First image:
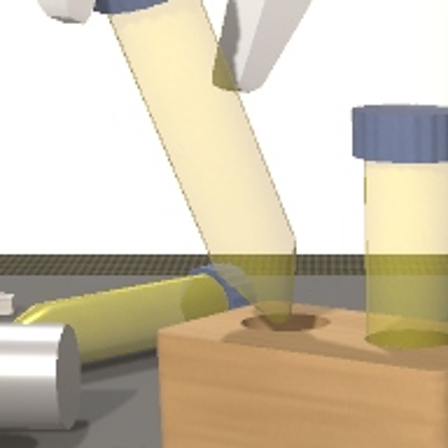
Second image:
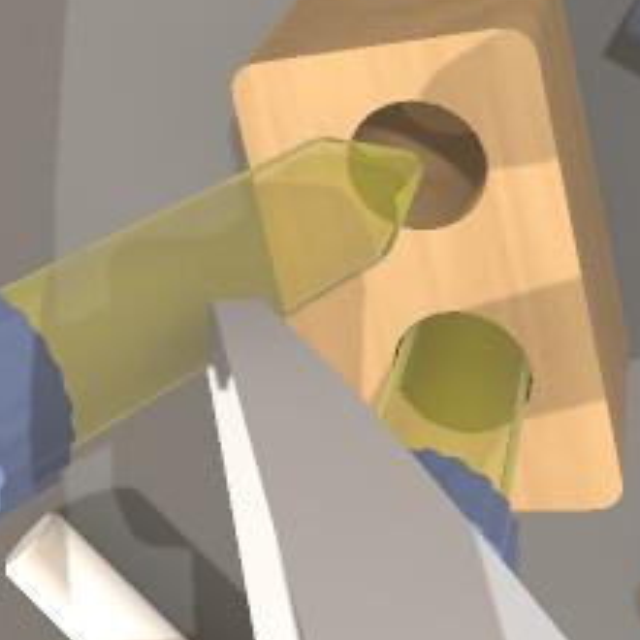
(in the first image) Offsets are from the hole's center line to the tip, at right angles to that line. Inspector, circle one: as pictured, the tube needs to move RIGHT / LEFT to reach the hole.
Right
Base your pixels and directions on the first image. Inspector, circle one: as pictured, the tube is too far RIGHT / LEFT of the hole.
Left
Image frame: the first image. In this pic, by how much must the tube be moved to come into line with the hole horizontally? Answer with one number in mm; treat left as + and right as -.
-1 mm
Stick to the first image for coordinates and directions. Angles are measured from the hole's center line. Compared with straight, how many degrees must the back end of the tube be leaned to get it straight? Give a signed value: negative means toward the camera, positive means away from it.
+17°
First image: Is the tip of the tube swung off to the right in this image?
Yes.
